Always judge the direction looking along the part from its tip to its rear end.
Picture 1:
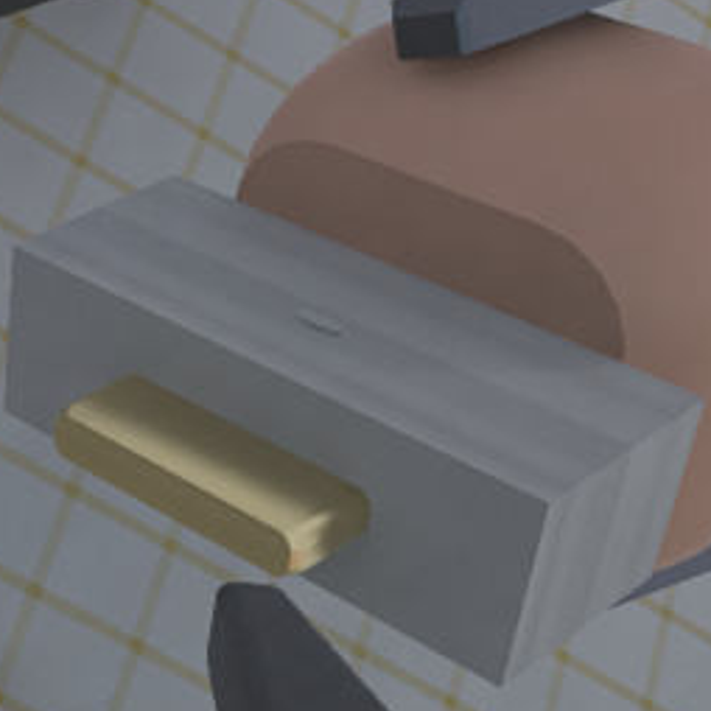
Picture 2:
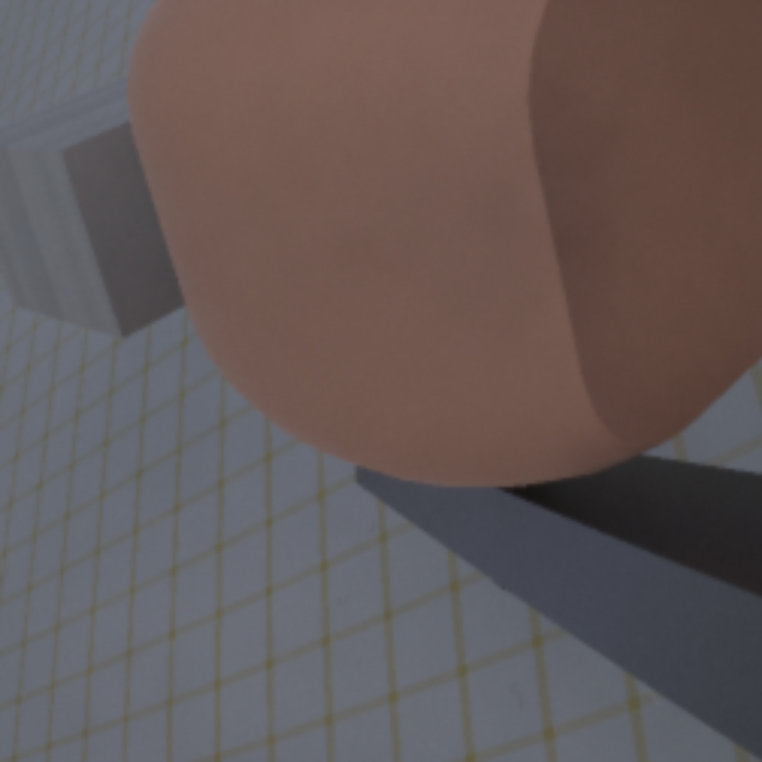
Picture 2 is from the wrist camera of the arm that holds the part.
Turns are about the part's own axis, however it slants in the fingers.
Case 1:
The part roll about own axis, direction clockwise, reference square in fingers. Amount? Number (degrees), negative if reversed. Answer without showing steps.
22
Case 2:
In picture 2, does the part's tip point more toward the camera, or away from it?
Away
